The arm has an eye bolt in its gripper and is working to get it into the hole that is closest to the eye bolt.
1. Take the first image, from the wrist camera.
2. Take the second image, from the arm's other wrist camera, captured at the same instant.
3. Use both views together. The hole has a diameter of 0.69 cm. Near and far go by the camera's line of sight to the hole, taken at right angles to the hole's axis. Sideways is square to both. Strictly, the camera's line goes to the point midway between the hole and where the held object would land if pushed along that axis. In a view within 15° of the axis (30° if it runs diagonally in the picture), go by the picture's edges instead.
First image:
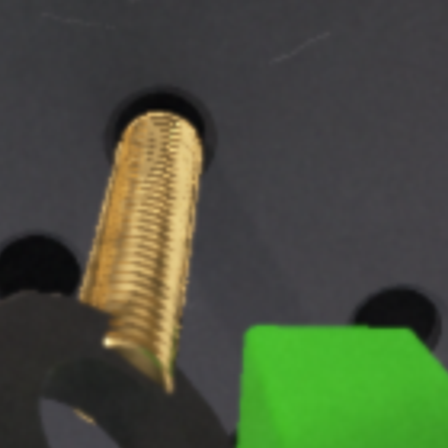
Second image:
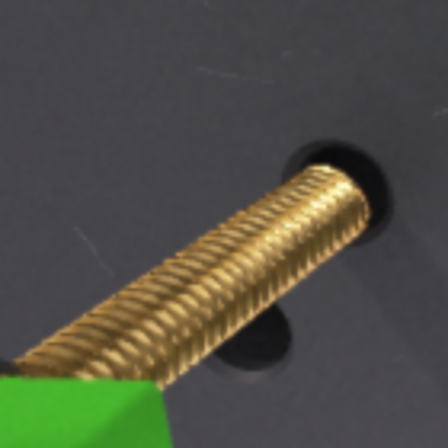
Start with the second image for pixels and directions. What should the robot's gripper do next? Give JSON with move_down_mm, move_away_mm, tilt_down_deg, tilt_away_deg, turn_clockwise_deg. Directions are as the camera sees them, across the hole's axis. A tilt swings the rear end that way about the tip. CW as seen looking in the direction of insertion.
{"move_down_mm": -0.3, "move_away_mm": -0.1, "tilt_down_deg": -4, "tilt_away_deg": -12, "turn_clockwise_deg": 0}
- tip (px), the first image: [161, 147]
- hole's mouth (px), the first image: [160, 140]
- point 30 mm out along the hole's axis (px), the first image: [204, 324]
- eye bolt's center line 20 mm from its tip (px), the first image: [131, 305]
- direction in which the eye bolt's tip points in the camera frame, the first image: [0.17, -0.44, 0.88]
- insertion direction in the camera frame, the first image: [0.02, -0.29, 0.96]
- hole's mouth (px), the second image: [337, 194]
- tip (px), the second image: [333, 201]
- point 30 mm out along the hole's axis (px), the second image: [25, 376]
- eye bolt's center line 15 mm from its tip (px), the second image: [181, 311]
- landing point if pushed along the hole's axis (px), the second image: [338, 197]
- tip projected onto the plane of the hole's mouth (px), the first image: [160, 144]
